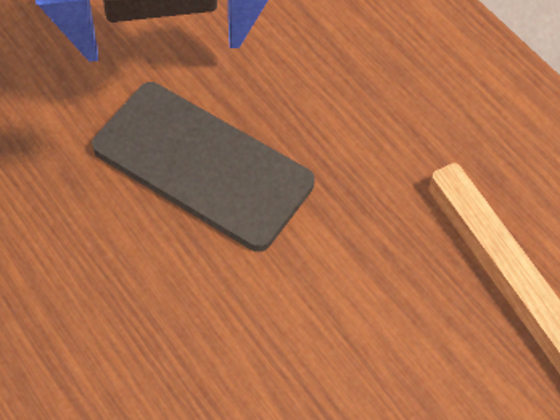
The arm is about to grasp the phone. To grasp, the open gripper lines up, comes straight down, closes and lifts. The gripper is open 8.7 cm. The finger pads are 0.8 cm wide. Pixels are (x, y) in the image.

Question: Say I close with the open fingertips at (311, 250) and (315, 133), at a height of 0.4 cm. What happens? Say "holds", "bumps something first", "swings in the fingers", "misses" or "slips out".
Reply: slips out
